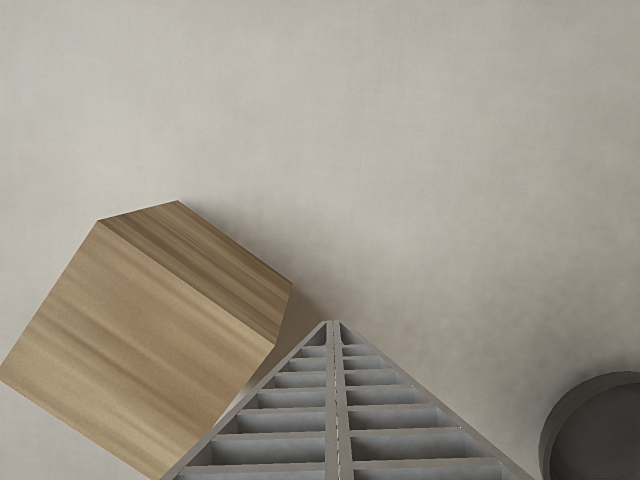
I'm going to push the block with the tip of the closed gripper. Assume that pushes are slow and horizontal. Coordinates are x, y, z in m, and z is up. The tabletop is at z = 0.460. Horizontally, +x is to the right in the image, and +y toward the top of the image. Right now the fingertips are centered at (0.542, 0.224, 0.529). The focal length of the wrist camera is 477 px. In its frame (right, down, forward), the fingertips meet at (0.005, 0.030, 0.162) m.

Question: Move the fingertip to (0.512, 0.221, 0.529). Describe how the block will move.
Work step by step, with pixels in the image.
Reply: The push goes from (333, 328) to (243, 336).
In the image, it goes mostly left.
The center of mass is at (172, 320). Projected to the push's height, it's at (145, 347).
The push's line passes through the center of mass.
Pushing left, through the center of mass, slides it with almost no turn.
Answer: It slides along with almost no turn.

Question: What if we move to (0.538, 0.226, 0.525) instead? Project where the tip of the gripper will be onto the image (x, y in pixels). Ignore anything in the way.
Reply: (321, 321)

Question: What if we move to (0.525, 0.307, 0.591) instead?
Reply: (244, 10)

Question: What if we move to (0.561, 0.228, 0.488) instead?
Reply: (377, 287)

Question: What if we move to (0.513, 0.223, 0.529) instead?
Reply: (246, 331)

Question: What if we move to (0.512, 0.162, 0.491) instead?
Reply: (260, 434)

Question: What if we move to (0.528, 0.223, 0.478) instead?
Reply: (299, 292)

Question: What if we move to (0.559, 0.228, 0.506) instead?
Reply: (374, 299)
